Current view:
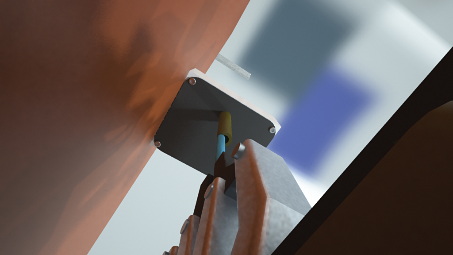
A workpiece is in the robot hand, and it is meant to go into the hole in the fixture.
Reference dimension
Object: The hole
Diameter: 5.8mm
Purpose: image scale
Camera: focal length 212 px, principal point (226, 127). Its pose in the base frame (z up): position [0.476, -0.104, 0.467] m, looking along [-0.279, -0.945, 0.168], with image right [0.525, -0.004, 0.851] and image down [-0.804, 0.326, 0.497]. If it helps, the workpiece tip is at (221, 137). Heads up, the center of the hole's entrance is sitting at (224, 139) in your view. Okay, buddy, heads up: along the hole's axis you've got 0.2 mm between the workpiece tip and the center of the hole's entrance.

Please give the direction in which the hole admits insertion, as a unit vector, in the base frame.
[0.00, -1.00, 0.00]
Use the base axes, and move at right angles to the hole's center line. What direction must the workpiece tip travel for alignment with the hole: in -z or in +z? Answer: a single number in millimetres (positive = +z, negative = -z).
2
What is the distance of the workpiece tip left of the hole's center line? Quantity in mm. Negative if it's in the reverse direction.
2
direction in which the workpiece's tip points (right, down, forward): [-0.01, -0.30, 0.95]
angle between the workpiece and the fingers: 0°
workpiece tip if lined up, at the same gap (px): (224, 139)
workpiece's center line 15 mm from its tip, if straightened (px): (220, 147)
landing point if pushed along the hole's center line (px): (221, 137)
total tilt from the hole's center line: 2°
